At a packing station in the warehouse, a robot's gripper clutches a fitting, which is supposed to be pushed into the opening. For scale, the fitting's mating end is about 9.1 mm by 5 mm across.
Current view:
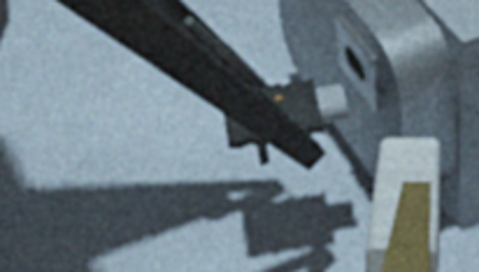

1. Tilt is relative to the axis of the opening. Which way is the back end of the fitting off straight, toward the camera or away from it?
Away from the camera, by 13.5°.

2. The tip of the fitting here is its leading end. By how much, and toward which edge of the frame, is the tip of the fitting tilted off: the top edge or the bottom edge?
9.4° toward the bottom edge

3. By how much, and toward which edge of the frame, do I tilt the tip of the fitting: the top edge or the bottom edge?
9.4° toward the top edge

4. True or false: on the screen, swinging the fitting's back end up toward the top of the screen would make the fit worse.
True

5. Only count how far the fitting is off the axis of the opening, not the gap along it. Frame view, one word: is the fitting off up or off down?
down

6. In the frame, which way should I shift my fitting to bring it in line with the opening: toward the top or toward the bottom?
top

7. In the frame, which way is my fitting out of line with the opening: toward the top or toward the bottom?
bottom
